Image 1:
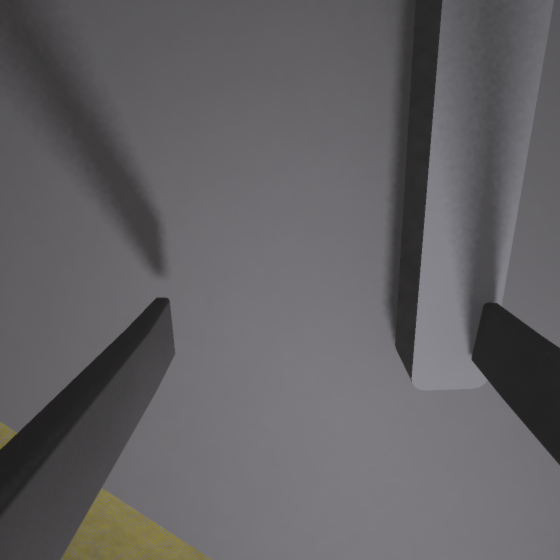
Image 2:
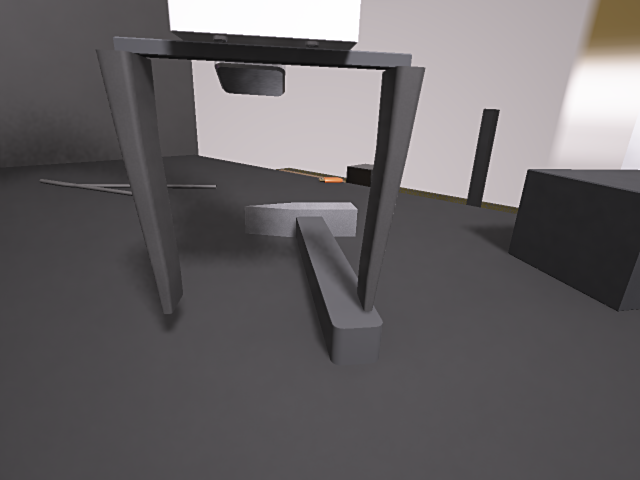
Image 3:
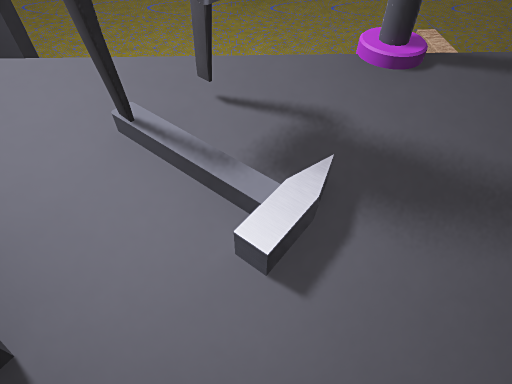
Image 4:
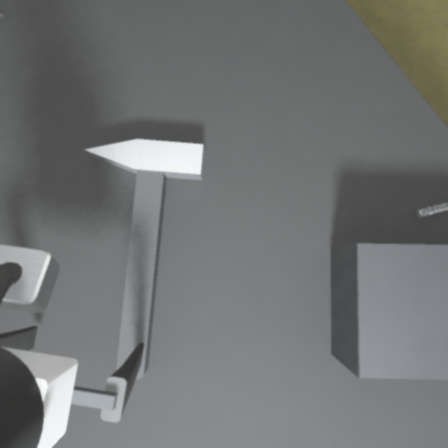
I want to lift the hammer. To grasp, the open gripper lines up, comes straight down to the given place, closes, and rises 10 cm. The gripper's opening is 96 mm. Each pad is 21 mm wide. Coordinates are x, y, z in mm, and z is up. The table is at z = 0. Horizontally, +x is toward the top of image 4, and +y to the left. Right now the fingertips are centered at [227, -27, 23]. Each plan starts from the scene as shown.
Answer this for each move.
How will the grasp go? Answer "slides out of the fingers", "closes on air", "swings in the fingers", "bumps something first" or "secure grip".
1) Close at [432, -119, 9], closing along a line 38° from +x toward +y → slides out of the fingers
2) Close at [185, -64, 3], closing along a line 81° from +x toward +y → closes on air
